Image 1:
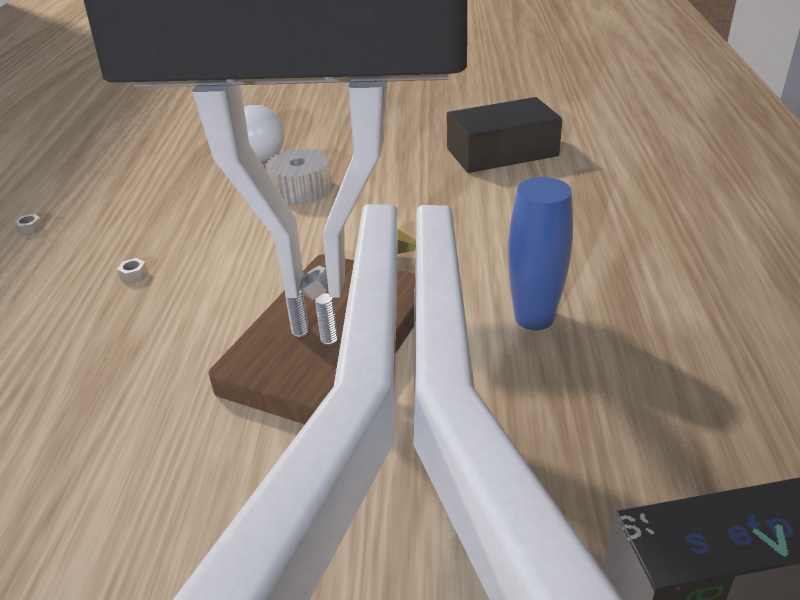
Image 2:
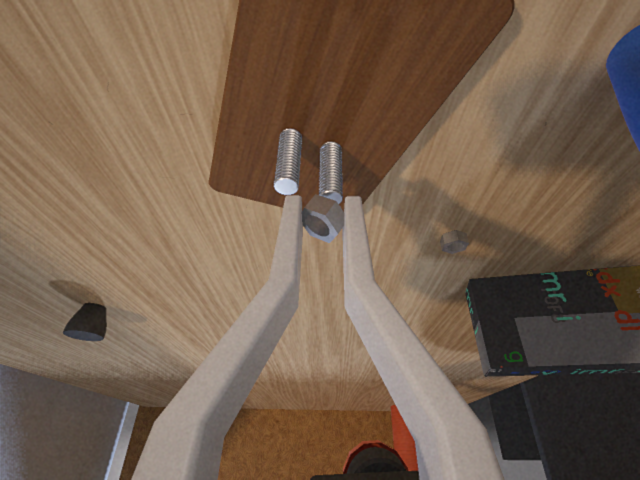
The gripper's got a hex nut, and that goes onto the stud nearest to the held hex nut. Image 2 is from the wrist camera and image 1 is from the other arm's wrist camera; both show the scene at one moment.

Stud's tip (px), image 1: (323, 298)
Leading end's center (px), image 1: (320, 288)
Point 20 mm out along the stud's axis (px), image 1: (318, 259)
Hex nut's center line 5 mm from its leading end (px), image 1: (313, 279)
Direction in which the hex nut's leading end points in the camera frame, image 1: [0.54, 0.71, 0.45]
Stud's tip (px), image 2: (330, 198)
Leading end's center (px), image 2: (328, 211)
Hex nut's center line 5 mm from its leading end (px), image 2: (320, 222)
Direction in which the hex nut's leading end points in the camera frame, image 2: [0.52, -0.70, 0.50]
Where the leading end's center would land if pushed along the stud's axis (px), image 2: (328, 198)
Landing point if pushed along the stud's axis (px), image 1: (322, 298)
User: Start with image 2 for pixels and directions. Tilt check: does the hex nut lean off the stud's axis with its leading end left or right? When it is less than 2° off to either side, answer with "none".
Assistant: Right
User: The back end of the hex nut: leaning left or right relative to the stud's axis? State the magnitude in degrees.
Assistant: 30° left
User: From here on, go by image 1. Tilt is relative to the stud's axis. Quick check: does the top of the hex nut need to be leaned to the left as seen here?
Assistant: No.
